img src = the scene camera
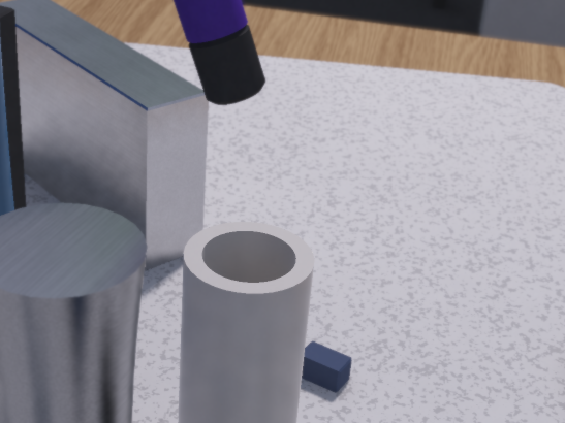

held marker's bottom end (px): x=237, y=94
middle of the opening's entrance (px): x=249, y=255
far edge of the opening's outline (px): x=250, y=231
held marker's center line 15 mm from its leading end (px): x=211, y=14
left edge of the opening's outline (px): x=202, y=252
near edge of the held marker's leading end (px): x=235, y=103
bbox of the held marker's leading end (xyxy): [213, 83, 262, 105]
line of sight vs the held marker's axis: 73 degrees
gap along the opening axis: 33.8 mm
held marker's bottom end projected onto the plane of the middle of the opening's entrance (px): x=228, y=253

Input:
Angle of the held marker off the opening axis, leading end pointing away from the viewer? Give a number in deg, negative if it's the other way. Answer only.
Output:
-6

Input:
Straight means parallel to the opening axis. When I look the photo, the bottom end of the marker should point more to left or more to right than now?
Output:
left
